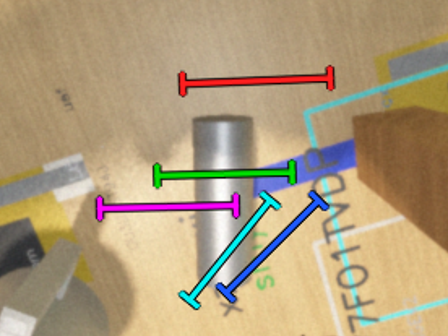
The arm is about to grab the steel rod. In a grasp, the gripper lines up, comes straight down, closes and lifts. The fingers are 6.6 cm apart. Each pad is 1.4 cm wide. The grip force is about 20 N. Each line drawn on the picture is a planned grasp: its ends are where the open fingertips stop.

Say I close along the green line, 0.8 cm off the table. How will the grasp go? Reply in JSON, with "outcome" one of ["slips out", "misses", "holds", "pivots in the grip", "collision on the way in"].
{"outcome": "holds"}
